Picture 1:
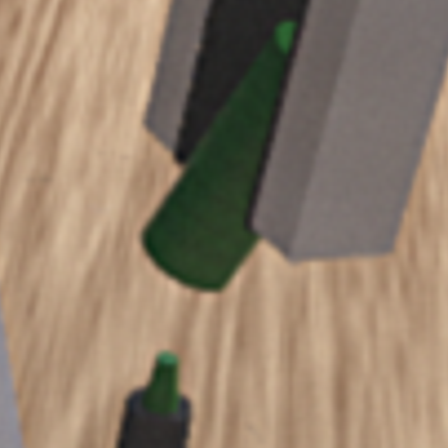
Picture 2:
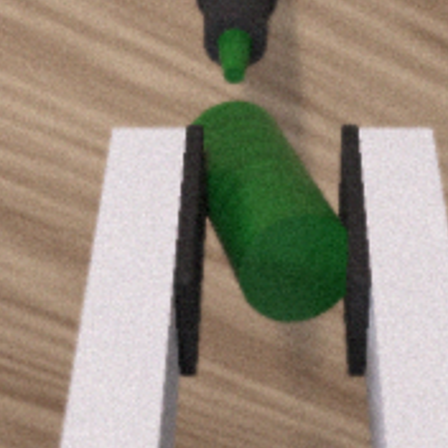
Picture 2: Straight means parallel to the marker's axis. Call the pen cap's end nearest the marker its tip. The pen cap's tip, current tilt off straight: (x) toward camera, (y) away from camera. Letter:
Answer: y

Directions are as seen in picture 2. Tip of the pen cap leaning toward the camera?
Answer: No

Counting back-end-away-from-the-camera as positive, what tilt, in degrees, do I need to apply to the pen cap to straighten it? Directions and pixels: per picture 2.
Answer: 17 degrees

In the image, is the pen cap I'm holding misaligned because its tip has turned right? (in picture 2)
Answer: No

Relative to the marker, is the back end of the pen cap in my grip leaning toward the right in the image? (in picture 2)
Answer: Yes
